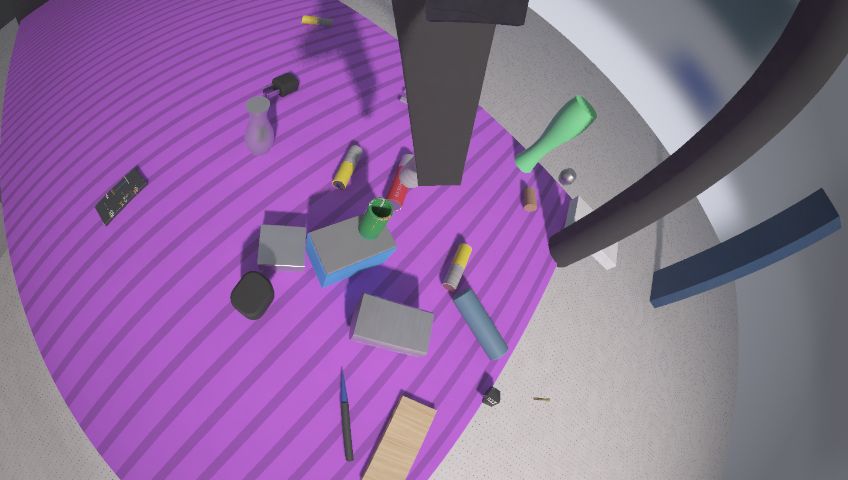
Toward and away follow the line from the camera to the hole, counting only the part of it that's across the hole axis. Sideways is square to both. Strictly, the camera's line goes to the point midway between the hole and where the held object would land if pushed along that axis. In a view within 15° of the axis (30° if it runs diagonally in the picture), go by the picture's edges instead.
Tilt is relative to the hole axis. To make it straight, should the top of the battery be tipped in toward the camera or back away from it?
It should be tipped 9 degrees back away from the camera.

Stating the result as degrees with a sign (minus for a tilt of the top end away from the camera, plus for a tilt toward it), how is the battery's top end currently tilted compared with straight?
+9°

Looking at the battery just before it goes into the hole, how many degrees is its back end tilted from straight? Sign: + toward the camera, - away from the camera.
+9°

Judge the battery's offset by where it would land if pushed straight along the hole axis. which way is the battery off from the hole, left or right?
right

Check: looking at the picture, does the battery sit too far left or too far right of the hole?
Too far right

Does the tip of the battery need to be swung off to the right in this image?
Yes.

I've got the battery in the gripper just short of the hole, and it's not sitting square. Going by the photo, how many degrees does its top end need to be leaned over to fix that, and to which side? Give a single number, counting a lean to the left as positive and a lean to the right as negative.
8°
